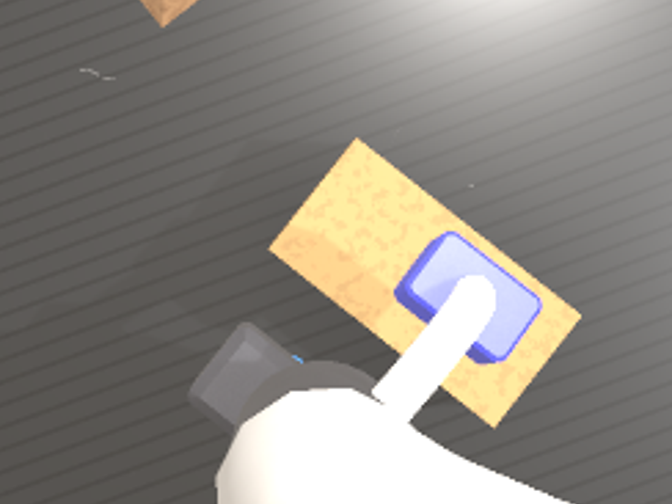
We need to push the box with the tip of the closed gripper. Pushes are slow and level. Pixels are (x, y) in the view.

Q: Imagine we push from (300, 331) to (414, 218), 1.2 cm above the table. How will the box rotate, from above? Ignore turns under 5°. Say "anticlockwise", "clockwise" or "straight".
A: clockwise
